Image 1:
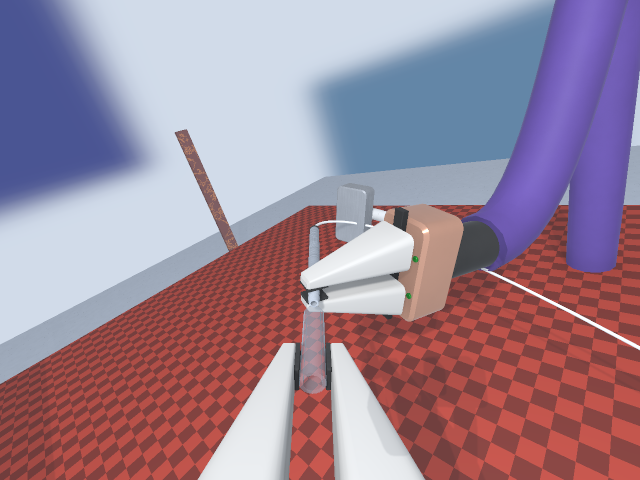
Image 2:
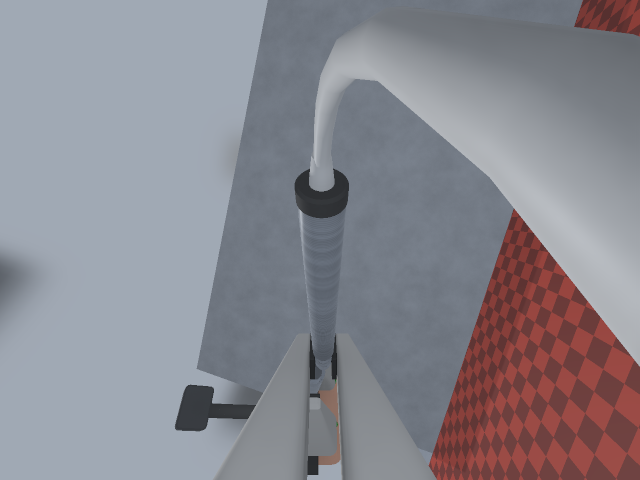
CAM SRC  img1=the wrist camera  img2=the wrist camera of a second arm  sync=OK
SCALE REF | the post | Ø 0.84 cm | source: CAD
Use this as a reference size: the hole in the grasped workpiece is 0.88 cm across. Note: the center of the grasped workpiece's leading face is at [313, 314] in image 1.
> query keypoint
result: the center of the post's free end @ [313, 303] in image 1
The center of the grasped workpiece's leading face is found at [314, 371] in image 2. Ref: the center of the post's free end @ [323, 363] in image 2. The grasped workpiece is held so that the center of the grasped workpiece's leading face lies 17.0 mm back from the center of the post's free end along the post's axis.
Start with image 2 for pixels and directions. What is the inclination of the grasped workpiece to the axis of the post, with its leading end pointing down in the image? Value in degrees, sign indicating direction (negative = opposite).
0
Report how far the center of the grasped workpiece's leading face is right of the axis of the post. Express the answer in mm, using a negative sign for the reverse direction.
-5.1
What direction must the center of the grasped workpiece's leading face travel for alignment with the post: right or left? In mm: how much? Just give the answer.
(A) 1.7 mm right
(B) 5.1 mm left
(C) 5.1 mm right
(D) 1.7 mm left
C
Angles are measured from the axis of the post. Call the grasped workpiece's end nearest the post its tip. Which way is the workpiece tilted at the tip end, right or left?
Right
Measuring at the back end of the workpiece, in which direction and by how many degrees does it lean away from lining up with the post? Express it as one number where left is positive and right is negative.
+5°
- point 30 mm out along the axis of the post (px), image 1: [313, 335]
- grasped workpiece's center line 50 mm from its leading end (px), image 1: [312, 378]
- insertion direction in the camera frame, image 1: [-0.01, -0.43, 0.90]
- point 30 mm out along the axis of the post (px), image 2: [323, 376]
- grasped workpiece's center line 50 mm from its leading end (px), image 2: [310, 387]
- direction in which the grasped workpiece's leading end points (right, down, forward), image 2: [0.08, -0.59, -0.80]
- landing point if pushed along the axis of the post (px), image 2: [313, 363]
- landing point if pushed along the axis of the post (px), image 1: [313, 297]
